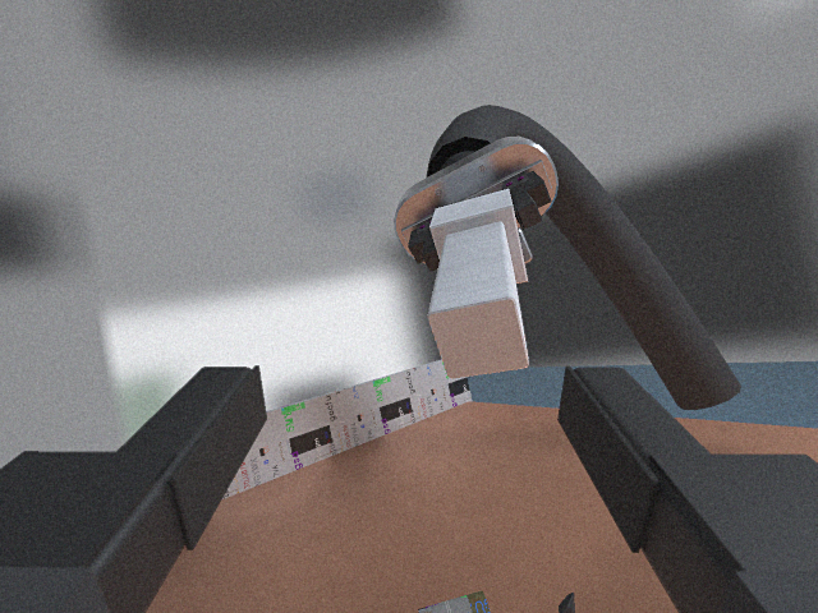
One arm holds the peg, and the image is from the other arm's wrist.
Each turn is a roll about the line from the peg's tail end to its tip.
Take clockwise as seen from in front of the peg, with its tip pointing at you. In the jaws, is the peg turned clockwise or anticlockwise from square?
clockwise
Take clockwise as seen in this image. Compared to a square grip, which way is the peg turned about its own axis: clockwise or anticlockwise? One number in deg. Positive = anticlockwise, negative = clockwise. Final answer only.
-10
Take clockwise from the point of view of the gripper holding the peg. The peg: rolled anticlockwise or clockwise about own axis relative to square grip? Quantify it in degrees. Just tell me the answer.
anticlockwise, 10°
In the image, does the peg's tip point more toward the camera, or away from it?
toward
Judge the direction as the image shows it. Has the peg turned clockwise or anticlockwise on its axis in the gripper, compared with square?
clockwise
